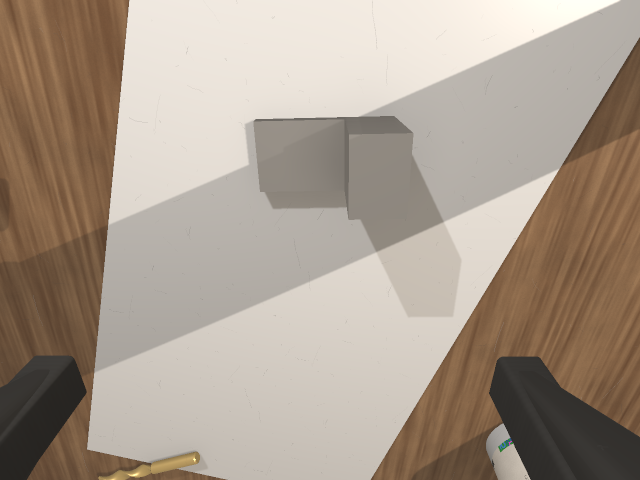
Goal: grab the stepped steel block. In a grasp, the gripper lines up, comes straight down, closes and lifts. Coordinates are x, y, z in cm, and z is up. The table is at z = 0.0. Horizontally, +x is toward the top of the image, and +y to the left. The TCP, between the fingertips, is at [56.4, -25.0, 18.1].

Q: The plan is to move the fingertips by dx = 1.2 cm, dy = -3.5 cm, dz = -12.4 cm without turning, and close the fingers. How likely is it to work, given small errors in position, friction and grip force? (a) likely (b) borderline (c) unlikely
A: b

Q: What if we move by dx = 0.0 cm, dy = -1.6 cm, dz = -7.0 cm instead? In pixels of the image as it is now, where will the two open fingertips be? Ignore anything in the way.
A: [222, 244] and [464, 243]
